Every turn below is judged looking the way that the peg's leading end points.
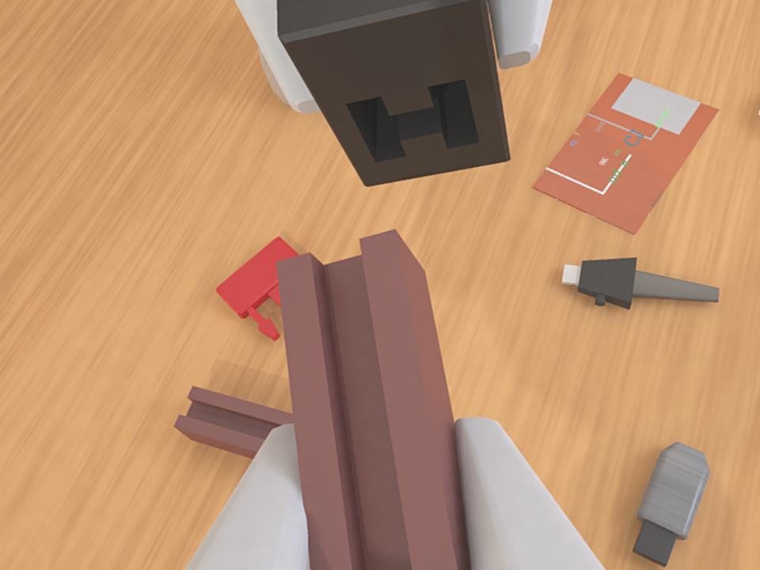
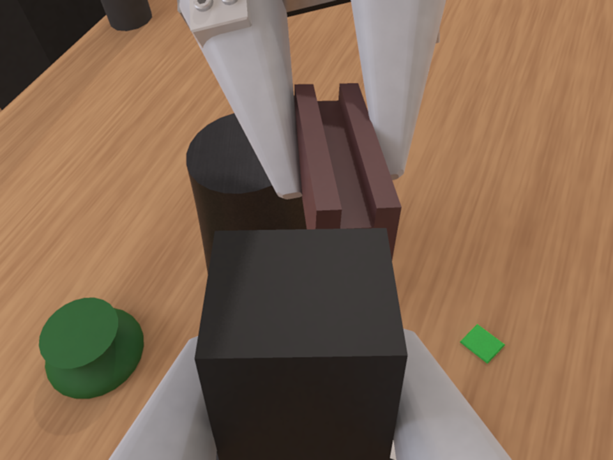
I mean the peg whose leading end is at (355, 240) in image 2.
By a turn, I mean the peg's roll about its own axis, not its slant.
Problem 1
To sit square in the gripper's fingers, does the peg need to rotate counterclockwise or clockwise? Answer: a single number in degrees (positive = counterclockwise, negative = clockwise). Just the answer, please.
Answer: -16

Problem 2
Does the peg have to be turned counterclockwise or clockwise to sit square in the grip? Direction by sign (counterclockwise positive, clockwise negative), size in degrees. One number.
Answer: -16

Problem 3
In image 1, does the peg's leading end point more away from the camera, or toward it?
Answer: Away
